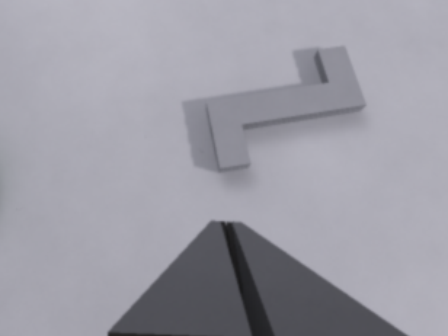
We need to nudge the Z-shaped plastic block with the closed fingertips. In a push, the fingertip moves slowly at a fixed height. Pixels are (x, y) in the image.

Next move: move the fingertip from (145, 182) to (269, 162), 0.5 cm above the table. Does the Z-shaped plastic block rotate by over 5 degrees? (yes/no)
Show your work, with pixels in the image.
In the image, it goes mostly right.
The center of mass is at (284, 106).
The push's line passes below the center of mass.
Pushing right, below the center of mass, turns it counterclockwise.
Answer: yes
